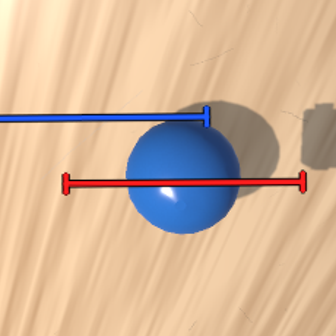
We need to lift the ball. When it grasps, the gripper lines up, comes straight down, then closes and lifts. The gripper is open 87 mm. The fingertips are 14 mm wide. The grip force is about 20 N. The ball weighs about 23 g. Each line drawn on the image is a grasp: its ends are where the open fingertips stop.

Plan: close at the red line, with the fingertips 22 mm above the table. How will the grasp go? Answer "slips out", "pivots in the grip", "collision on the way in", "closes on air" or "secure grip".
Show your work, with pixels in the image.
Open fingertips: (66, 183) and (302, 181)
Way in: clear.
The fingers overlap it by 20 mm from their tips.
Width at the pads: 41 mm
Once gripped, the pads press on it about 10° from head-on.
Weight: about 23 g
Center of mass: (183, 176), 2 mm horizontally from the middle of where it's gripped
The pads can hold that.
Answer: secure grip
